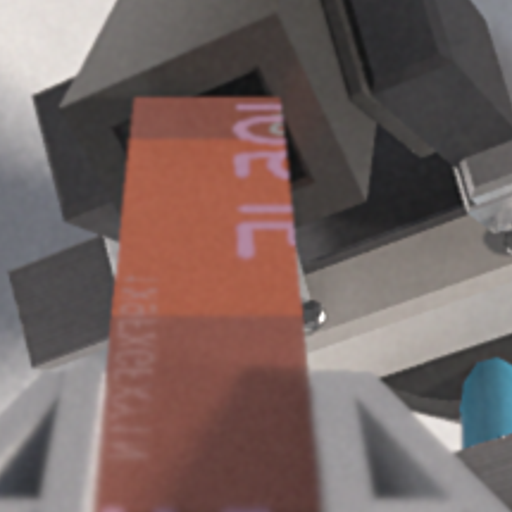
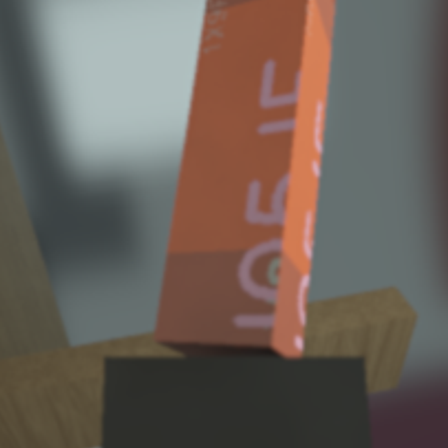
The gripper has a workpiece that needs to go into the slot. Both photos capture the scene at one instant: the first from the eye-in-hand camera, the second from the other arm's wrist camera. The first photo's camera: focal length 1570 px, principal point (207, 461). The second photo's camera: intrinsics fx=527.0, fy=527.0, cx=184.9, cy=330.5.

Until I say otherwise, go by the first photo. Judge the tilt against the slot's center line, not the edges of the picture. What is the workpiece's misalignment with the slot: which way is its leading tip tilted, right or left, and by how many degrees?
Left, 7 degrees
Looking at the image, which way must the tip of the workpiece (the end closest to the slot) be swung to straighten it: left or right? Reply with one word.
right
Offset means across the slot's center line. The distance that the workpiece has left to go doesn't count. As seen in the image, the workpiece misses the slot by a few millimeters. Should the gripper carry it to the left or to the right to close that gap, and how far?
To the right, 0.7 mm
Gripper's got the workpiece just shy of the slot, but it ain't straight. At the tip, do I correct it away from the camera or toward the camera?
Toward
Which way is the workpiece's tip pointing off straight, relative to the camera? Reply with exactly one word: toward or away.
away
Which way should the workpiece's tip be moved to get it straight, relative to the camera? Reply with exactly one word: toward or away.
toward
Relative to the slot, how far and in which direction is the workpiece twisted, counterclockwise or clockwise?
It's twisted 27° clockwise.
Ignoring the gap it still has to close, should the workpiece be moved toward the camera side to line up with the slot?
No
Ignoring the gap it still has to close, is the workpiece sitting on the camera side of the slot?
Yes
